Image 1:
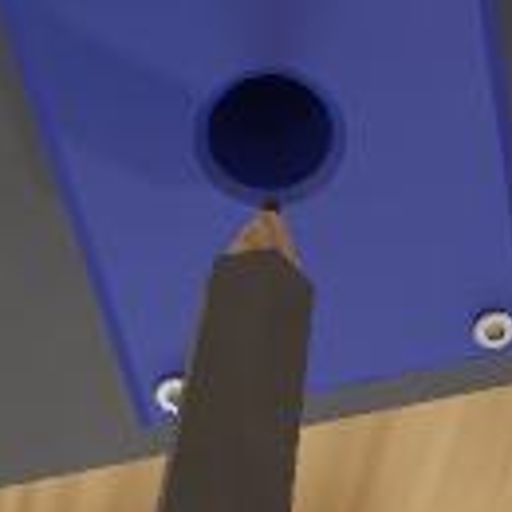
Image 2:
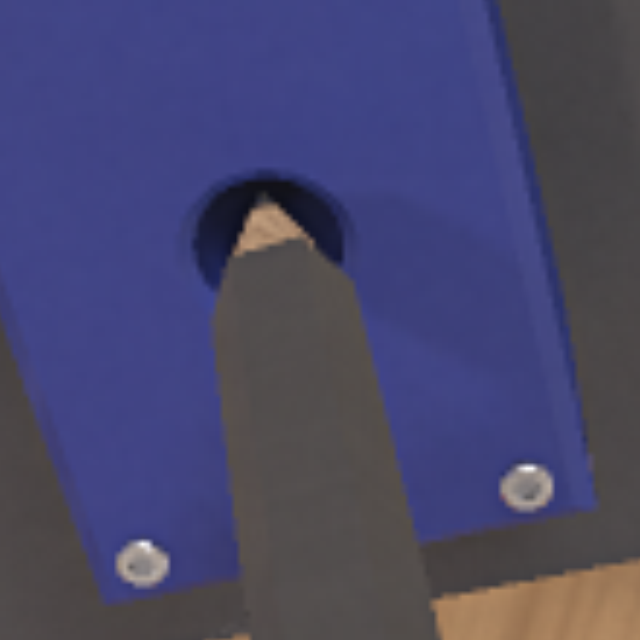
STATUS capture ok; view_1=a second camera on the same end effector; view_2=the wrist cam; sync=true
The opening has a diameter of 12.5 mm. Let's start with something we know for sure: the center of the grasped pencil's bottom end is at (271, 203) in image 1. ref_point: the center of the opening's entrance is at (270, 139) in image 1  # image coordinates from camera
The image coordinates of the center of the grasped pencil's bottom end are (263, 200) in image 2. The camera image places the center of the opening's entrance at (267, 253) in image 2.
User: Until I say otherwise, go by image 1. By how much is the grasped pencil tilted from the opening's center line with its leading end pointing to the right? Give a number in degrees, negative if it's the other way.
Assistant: 7
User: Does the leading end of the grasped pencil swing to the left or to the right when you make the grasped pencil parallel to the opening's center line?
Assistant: left
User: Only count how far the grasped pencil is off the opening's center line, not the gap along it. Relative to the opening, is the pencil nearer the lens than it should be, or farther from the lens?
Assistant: Farther
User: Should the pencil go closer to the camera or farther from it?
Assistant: Closer
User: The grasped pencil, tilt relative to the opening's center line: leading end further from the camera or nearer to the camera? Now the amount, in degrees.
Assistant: 1 deg further
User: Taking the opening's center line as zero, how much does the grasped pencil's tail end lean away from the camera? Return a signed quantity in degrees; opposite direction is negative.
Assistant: -1
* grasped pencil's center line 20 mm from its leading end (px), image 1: (254, 308)
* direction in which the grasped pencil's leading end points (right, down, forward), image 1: [0.01, -0.61, 0.79]
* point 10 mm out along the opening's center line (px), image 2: (262, 308)
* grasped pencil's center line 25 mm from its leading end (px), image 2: (290, 347)
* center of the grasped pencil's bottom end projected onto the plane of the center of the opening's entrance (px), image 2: (265, 188)
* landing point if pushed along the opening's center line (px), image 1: (270, 192)
